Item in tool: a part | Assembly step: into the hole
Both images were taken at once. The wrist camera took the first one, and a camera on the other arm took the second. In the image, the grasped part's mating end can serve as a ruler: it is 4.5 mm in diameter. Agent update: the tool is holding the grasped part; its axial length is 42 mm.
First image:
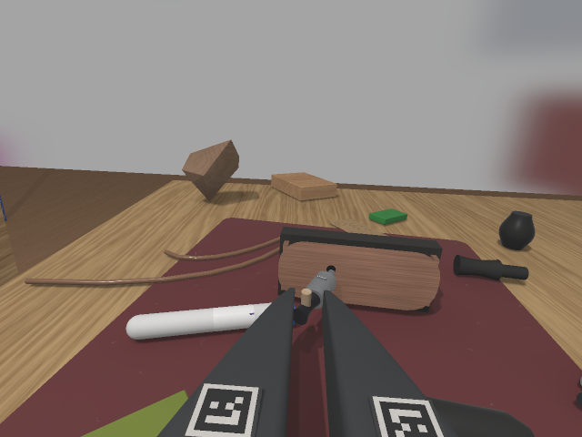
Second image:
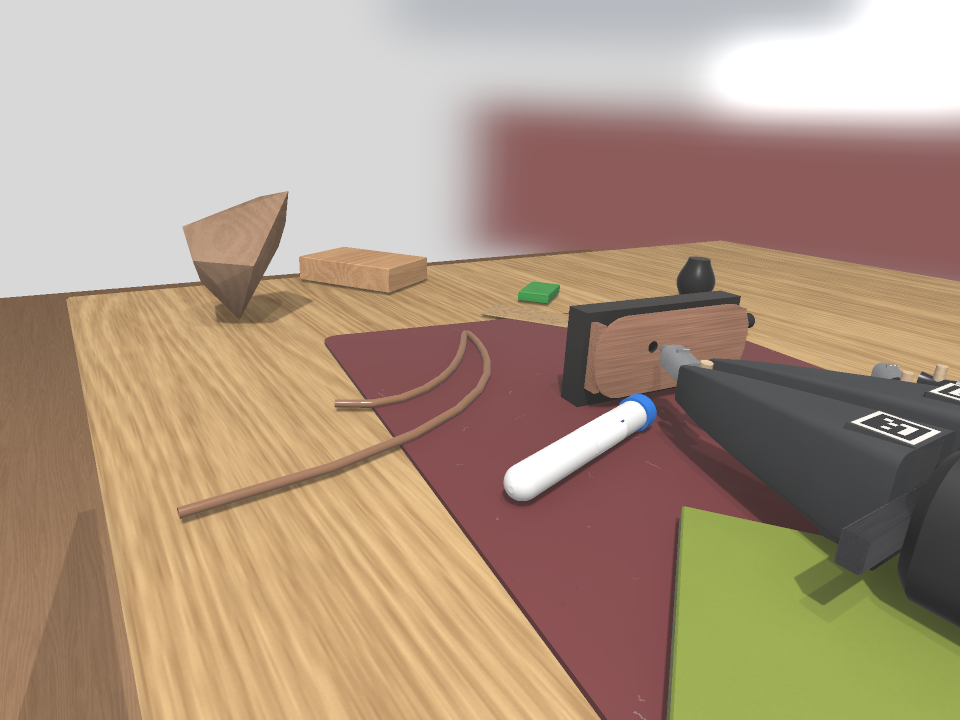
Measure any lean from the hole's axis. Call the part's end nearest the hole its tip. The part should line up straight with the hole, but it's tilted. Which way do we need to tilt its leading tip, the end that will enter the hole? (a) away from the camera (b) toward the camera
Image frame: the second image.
b
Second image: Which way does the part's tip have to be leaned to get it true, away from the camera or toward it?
Toward
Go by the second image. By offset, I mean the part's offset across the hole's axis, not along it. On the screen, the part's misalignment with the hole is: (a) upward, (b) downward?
(a) upward
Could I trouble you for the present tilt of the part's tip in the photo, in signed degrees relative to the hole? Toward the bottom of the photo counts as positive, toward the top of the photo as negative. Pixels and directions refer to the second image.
-12°
